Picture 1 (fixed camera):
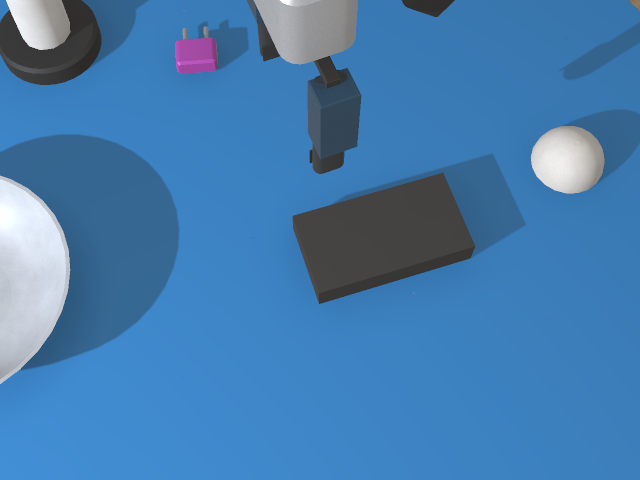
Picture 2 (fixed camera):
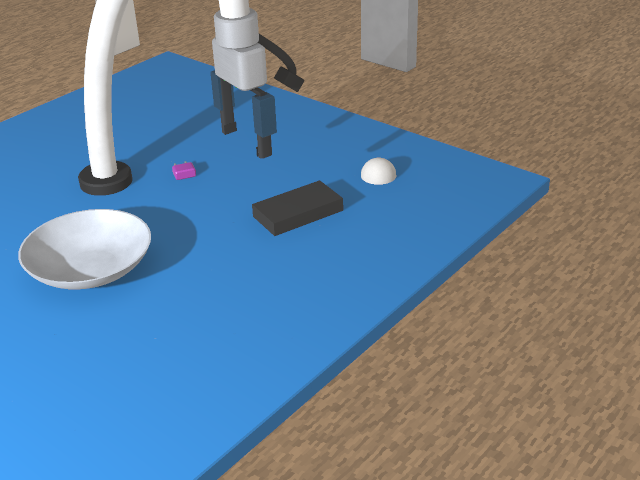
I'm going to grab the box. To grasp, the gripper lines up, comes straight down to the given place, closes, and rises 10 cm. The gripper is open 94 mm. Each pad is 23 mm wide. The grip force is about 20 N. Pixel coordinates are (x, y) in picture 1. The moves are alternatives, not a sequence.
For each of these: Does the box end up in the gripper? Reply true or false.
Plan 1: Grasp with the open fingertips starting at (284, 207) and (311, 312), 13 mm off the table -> true
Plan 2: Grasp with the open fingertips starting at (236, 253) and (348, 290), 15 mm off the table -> false
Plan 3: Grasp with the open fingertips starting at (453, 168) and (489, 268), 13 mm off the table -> false
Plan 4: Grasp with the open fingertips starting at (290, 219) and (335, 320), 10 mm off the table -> true
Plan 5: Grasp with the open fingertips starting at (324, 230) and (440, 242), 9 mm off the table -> false
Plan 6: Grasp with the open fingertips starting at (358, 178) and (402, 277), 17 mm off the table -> true
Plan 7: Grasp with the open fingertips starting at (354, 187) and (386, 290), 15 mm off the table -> true
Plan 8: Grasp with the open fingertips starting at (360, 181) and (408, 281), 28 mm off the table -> false
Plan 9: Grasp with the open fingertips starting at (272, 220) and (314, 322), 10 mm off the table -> false
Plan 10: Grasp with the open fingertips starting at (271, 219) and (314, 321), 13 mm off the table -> false
